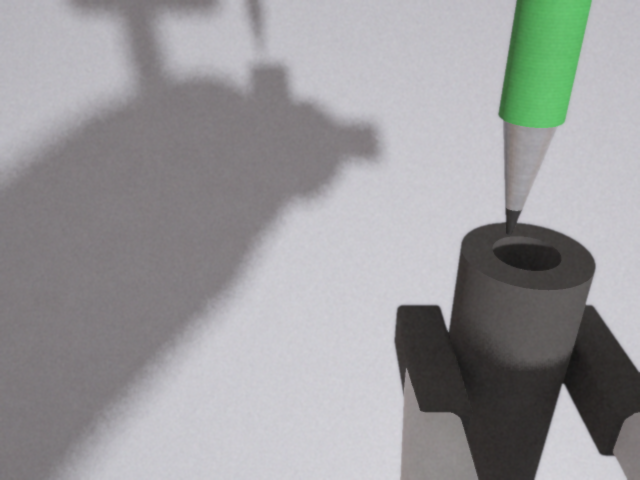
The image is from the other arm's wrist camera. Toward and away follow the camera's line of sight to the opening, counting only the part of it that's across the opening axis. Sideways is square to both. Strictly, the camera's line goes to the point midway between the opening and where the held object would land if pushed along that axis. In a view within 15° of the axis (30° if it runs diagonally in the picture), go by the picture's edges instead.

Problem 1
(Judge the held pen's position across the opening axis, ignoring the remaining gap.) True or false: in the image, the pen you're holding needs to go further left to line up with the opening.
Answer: False

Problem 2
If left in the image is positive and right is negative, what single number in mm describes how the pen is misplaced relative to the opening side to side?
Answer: +2.5 mm

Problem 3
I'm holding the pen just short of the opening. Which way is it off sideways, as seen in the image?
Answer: Left.
